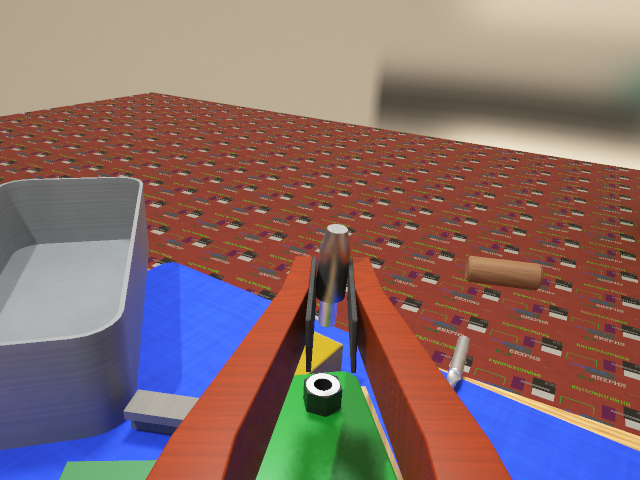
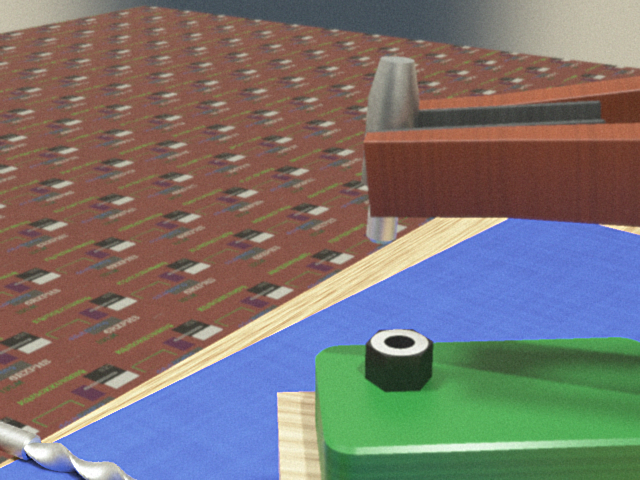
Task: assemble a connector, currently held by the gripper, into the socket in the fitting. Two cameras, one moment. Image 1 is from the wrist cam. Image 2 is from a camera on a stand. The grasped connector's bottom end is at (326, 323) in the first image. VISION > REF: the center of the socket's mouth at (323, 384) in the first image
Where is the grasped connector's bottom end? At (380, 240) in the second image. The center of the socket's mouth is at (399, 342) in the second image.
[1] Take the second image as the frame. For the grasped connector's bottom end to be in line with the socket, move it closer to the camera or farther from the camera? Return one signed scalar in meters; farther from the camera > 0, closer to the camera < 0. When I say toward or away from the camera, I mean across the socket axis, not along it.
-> -0.0003
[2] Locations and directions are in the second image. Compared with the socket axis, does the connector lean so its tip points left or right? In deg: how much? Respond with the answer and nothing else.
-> 4 degrees left
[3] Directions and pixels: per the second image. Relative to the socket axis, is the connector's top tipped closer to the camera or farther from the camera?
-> farther
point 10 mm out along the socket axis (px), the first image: (324, 359)
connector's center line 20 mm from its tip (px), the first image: (332, 269)
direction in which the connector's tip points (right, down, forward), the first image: [-0.09, 0.88, 0.47]
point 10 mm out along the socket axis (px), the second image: (400, 294)
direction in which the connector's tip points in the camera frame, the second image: [-0.07, 0.94, 0.34]
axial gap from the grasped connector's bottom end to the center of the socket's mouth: 0.0207 m
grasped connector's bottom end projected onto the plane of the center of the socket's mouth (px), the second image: (378, 341)
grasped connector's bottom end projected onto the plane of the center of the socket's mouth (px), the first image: (323, 376)
